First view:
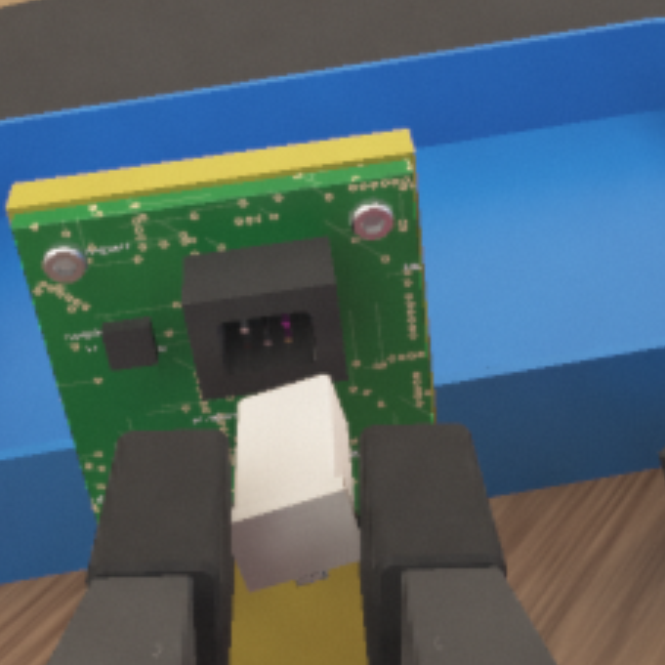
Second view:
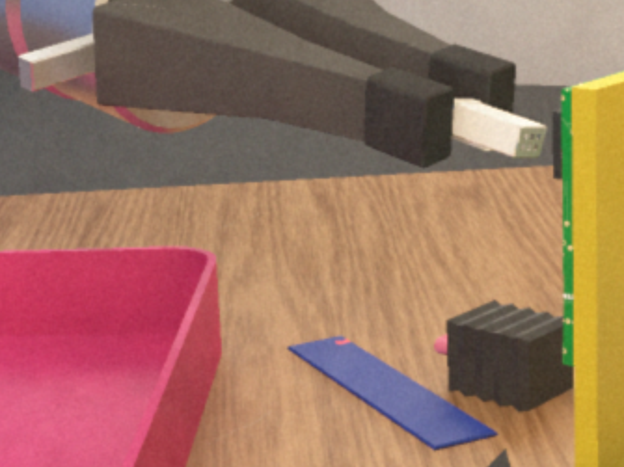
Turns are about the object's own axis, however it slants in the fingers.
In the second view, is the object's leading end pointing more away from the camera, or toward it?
toward
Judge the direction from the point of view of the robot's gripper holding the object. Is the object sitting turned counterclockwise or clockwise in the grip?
counterclockwise
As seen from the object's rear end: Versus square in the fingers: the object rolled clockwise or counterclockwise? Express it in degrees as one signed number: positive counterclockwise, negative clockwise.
17.8
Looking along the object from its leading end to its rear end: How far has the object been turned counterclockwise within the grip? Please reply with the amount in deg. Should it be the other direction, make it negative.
-17.8
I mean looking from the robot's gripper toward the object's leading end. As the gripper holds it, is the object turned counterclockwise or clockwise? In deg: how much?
17.8 degrees counterclockwise
